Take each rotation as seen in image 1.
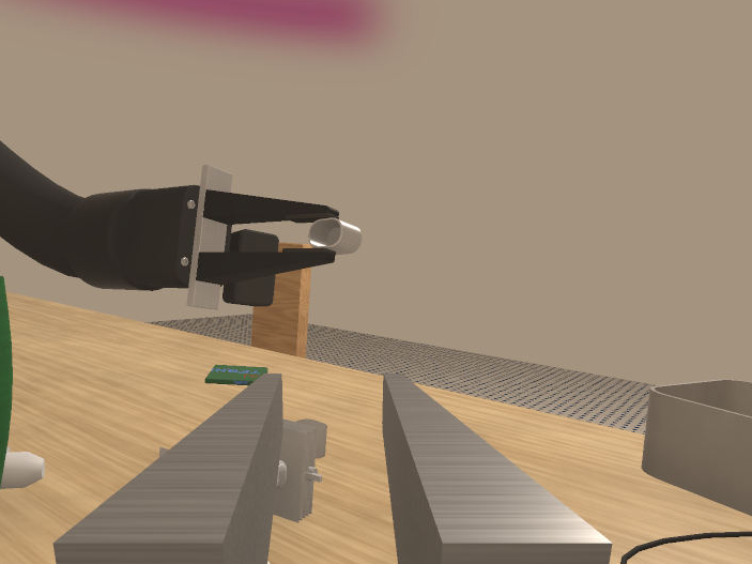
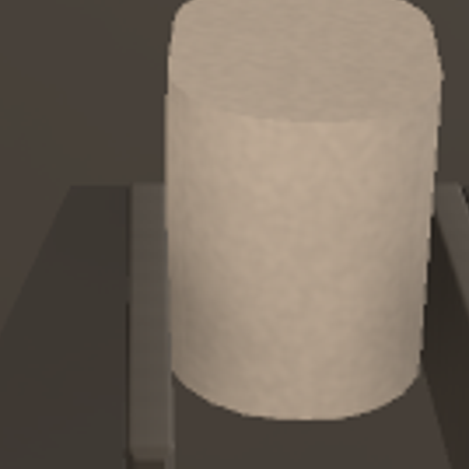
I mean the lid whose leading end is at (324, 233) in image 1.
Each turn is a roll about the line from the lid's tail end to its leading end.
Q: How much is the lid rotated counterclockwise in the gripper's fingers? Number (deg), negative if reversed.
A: +4
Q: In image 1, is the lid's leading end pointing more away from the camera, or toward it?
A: Toward
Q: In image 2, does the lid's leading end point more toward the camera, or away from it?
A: Away
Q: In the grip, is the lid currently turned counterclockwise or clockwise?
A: Counterclockwise
